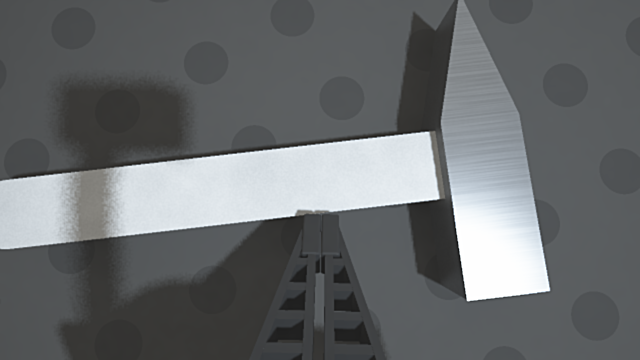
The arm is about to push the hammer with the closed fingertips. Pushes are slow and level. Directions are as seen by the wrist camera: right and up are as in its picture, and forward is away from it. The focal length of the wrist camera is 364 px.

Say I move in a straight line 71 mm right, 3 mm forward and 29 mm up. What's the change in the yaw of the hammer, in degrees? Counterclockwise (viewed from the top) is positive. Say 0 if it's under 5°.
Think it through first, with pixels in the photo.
The push goes from (321, 224) to (496, 152).
In the photo, it goes mostly right.
The center of mass is at (448, 174). Projected to the push's height, it's at (458, 170).
The push's line passes through the center of mass.
Pushing right, through the center of mass, slides it with almost no turn.
Answer: 0

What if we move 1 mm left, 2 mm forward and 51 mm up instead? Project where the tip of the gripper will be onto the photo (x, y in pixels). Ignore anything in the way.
(318, 99)

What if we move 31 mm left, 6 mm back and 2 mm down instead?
(239, 231)

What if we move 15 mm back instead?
(321, 229)

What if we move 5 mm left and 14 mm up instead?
(307, 189)

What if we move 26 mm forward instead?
(320, 217)

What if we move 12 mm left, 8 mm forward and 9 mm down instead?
(293, 244)
